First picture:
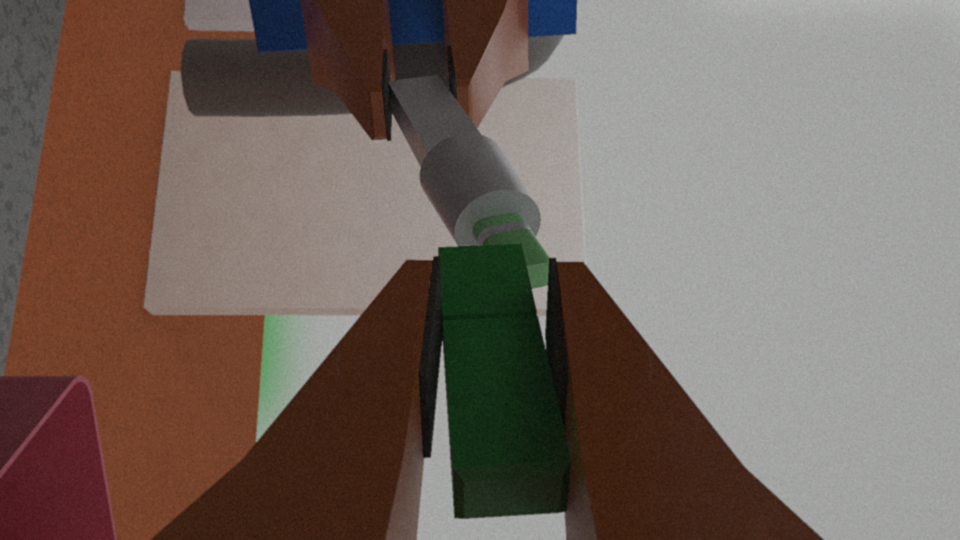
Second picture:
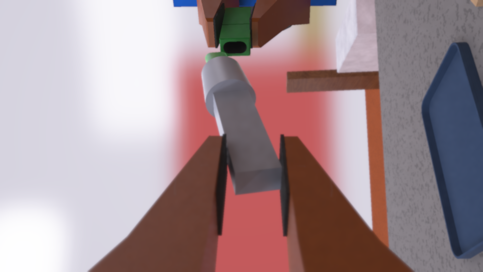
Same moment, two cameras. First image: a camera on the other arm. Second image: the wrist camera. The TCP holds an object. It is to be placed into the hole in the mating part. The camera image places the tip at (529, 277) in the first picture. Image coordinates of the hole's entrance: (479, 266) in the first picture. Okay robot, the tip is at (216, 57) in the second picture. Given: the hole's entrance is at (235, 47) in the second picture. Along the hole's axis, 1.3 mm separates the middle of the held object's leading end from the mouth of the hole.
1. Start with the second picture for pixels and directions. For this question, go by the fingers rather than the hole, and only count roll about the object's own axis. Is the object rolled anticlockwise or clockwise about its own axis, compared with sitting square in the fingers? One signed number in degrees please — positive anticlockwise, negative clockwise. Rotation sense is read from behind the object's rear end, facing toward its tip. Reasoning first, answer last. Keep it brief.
Across its tip, its midline runs from (205, 58) to (226, 56)
Square in the fingers, that would run from (205, 58) to (226, 56)
So it's rolled about 0°
Final answer: 0

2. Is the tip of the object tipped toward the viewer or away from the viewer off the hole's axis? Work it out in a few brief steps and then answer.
Tip at (216, 57)
50 mm back along its center line: (238, 123)
If it were straight, that would be at (202, 124)
The difference has a component of 5.3 px toward the viewer
At about 2.98 px/mm, that's 5.3 / 2.98 = 1.8 mm
Its rear end leans asin(1.8 / 50) = 2° that way, so its tip points away from the viewer
Final answer: Away

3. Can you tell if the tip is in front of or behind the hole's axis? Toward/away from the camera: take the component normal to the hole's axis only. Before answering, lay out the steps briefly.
The second picture: tip at (216, 57), hole at (235, 47)
The first picture: tip at (529, 277), hole at (479, 266)
Let g be the gap along the axis, d the offset away from the second picture's camera, and s the offset to the right in the second picture
s ≈ -6.5 mm
In the second picture it looks 4.5 mm out along the axis: 0.36 g + 0.93 d + 0.05 s = 4.5
In the first picture it looks -2.7 mm out along the axis: 0.55 g - 0.83 d - 0.08 s = -2.7
Solving: g = 1.2 mm, d = 4.7 mm
Final answer: Behind

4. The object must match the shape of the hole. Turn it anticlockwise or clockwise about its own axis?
Anticlockwise

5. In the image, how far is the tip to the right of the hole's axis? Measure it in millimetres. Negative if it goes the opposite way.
-6.5

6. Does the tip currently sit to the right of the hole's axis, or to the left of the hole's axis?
Left

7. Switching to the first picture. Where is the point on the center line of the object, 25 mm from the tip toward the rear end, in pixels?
(481, 199)

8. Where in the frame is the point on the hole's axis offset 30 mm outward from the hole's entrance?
(465, 170)

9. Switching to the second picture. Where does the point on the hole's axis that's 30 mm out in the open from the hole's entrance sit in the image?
(231, 81)

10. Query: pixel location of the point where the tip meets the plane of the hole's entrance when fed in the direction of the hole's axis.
(216, 55)

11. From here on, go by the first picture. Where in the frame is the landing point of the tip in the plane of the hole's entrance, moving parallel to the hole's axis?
(531, 282)
